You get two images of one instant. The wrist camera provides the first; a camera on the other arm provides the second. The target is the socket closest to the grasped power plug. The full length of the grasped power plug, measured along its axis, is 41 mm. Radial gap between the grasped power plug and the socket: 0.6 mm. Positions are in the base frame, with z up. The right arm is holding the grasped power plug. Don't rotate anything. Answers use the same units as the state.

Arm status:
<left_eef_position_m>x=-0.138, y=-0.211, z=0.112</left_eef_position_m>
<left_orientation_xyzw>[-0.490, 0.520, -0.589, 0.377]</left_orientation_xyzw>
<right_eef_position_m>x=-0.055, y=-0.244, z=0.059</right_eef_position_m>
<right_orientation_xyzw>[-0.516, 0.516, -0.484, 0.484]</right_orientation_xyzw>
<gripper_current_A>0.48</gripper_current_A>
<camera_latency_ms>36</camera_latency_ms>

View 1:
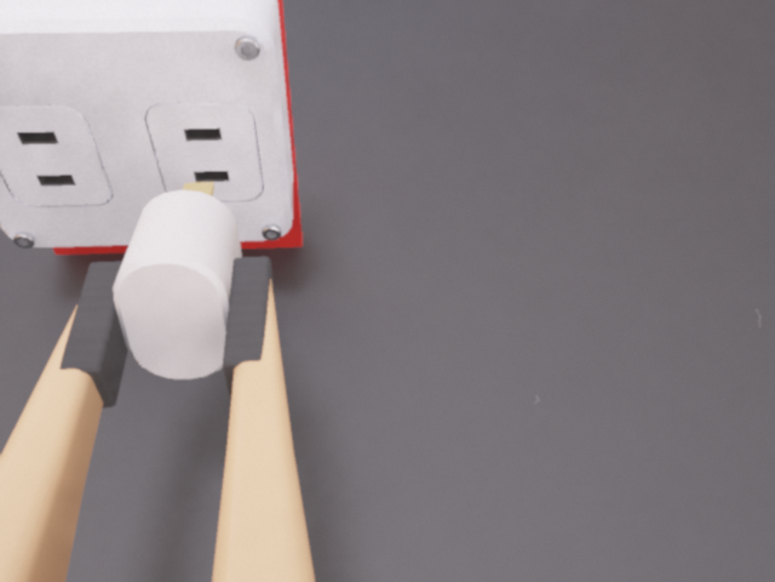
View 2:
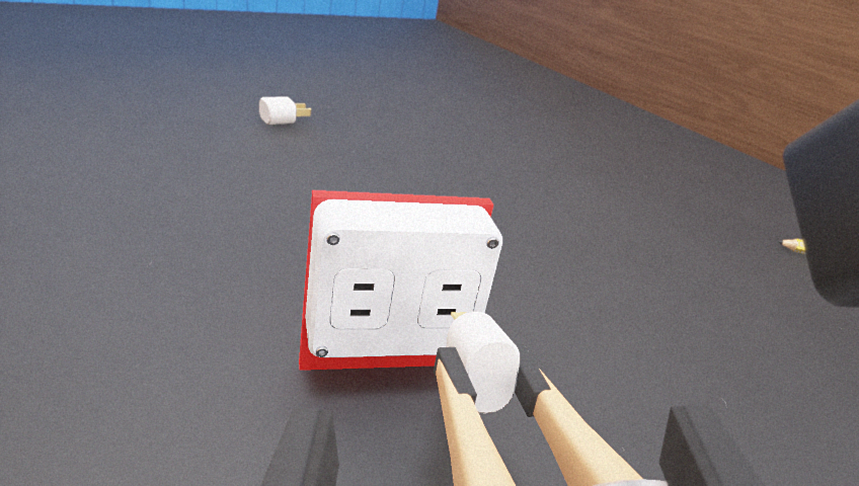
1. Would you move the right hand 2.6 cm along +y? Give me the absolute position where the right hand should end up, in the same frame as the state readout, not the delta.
x=-0.055, y=-0.218, z=0.059
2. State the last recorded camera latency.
36 ms
